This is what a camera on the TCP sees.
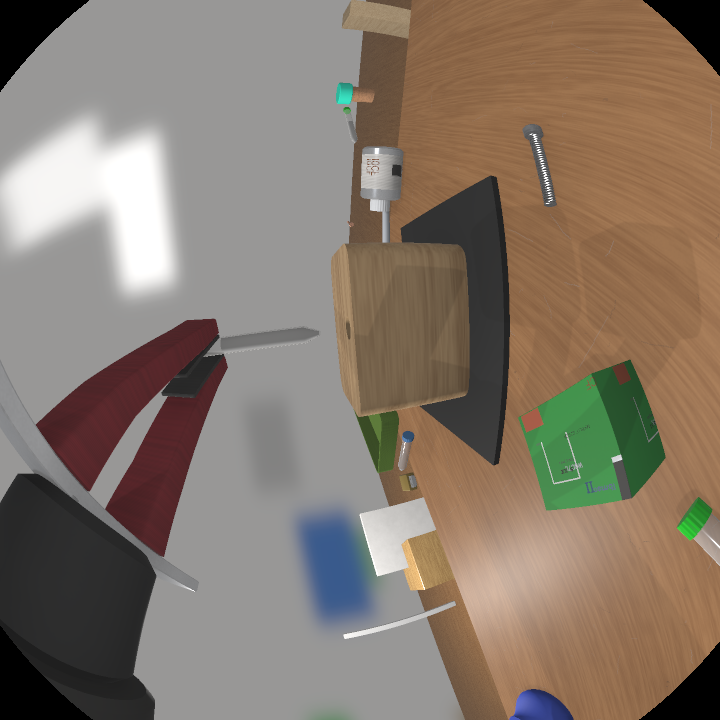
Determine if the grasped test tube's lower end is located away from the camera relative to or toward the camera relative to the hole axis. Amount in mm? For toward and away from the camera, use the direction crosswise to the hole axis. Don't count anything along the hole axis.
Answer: Unclear from this view: somewhere between 7.0 mm toward and 7.0 mm away. I'd look again from closer, or from another side.
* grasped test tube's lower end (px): [320, 332]
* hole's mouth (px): [348, 328]
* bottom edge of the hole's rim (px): [349, 339]
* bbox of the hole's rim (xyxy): [345, 316, 350, 339]
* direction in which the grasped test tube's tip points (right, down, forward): [0.96, -0.13, 0.23]
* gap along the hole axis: 16.6 mm
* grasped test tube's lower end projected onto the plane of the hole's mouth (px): [348, 329]
